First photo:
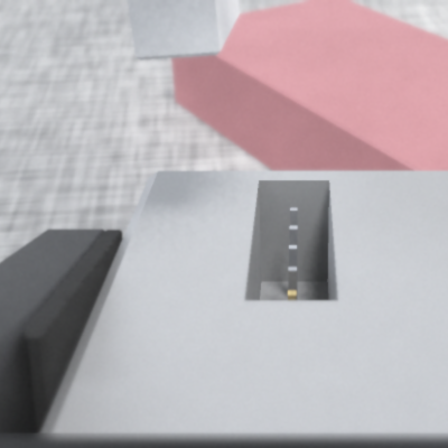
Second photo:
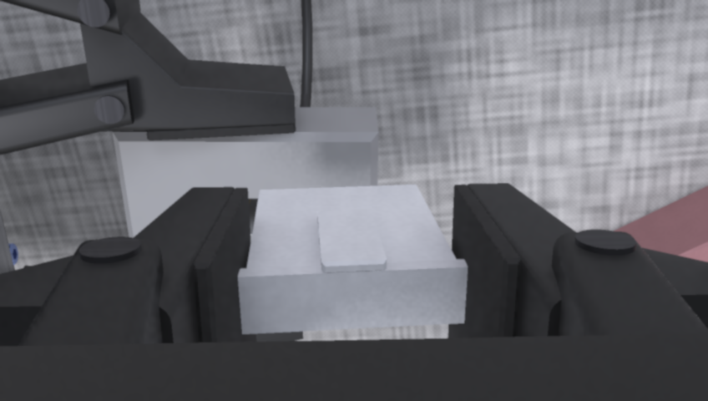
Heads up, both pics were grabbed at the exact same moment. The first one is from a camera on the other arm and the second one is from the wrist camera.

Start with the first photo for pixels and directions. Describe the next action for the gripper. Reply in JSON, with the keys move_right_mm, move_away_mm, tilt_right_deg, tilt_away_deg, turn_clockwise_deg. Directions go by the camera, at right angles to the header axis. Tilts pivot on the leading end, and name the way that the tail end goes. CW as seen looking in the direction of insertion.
{"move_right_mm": 8.2, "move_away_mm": -10.3, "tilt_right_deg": 3, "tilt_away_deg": -5, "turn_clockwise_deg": 0}
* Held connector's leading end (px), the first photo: (195, 36)
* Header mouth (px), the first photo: (292, 232)
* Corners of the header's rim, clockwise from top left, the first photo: (258, 180), (329, 180), (338, 300), (244, 300)
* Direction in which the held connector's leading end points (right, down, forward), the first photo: [0.07, 0.92, 0.39]
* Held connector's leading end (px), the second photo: (338, 206)
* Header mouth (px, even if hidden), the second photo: (288, 216)
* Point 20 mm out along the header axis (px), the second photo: (276, 272)
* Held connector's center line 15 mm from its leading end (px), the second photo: (345, 246)
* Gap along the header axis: 15.3 mm
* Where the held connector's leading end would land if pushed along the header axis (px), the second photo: (340, 170)
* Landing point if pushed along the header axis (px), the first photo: (204, 190)
